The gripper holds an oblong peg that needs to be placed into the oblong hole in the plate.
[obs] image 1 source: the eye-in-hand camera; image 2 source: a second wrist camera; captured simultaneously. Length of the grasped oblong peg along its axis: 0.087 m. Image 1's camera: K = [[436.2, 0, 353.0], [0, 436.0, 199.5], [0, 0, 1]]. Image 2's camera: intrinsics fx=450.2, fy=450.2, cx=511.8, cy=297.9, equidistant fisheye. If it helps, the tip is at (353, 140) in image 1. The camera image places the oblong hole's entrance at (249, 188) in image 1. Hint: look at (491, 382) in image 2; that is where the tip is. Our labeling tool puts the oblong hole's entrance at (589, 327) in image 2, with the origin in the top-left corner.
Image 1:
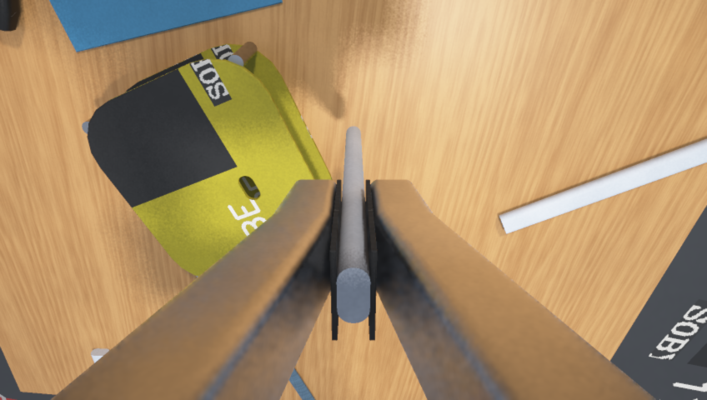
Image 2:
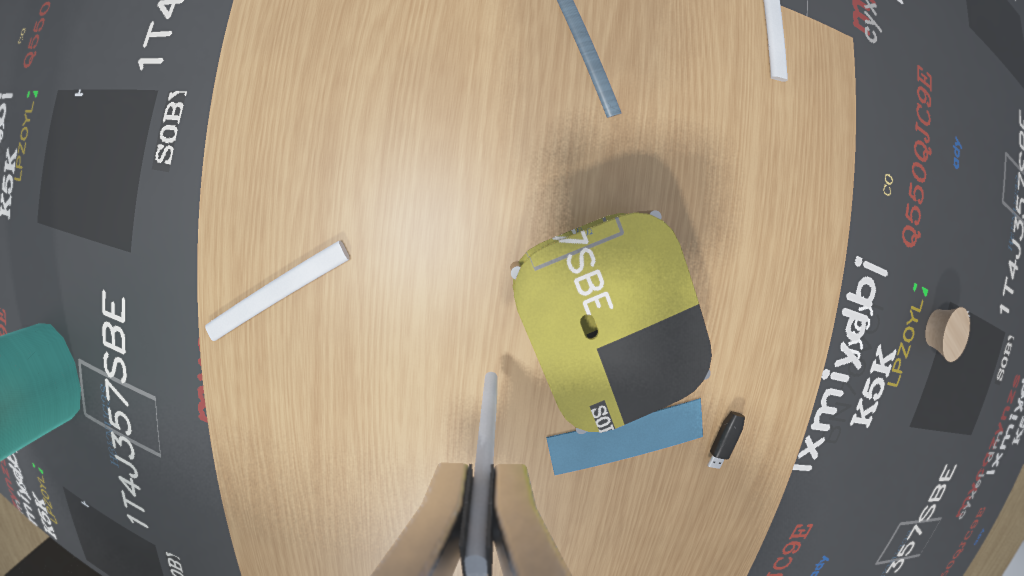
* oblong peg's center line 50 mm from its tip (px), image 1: (353, 198)
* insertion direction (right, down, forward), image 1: [0.02, -0.51, 0.86]
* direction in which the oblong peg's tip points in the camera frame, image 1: [0.00, -0.38, 0.92]
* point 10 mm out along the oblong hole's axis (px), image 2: (594, 333)
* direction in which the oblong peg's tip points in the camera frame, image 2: [0.00, -0.32, 0.95]
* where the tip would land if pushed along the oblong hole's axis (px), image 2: (491, 379)
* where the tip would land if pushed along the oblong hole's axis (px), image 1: (353, 135)
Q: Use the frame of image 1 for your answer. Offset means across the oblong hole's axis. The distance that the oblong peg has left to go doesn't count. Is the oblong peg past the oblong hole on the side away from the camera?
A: No
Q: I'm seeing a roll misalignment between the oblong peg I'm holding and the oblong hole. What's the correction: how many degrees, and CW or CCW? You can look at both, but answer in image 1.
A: 23° CCW
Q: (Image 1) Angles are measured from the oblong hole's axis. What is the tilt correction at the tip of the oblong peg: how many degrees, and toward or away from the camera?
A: 8° toward the camera
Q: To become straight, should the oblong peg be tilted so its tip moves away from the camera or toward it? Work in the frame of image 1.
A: It should be tilted so its tip moves toward the camera.
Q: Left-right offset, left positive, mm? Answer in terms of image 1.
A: -30 mm
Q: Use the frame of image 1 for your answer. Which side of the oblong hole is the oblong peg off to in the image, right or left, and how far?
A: Right, 30 mm
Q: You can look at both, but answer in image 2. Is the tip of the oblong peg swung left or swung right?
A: It's swung right.
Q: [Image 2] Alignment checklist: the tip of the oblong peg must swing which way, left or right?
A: left
